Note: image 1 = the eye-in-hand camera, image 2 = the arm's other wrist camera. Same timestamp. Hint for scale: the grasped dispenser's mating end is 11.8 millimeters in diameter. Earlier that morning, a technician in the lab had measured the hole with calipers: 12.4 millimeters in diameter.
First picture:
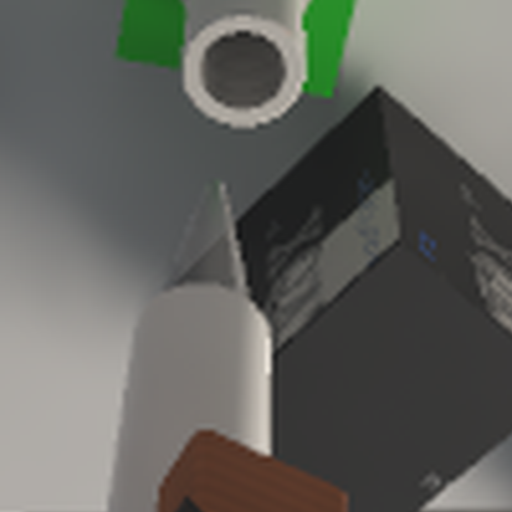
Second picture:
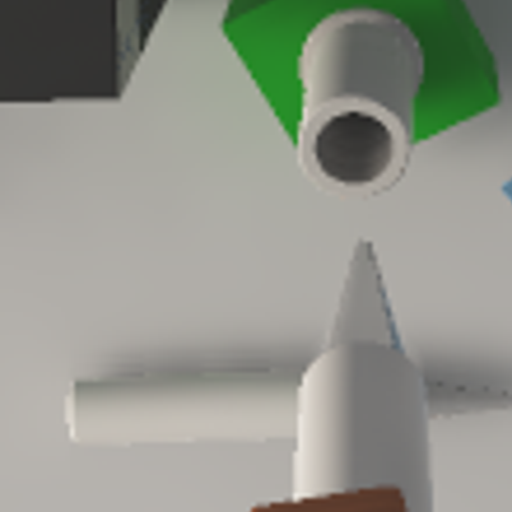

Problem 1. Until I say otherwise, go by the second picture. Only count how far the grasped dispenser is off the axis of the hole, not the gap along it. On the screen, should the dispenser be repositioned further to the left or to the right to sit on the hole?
It should be repositioned further to the left.
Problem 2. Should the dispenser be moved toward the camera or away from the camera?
away from the camera
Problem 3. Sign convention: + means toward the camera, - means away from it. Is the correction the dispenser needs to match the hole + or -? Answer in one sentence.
The correction is -.
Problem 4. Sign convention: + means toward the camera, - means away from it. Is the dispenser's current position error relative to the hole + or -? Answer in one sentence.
The error is +.
